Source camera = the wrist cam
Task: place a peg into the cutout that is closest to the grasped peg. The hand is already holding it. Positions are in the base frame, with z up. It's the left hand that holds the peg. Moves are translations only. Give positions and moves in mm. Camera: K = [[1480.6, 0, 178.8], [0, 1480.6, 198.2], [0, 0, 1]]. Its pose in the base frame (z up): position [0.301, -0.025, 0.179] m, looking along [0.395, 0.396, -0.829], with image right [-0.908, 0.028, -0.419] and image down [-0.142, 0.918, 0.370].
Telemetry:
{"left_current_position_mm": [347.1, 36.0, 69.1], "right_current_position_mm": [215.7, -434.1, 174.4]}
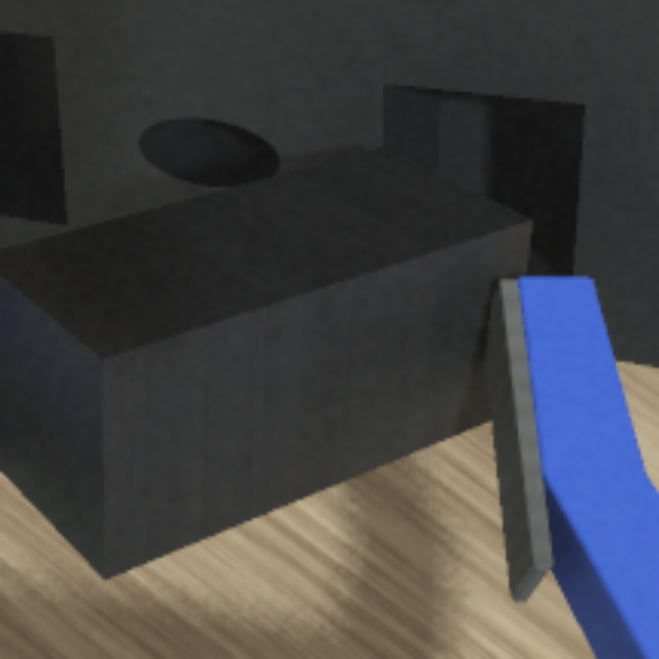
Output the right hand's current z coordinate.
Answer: 174.4 mm
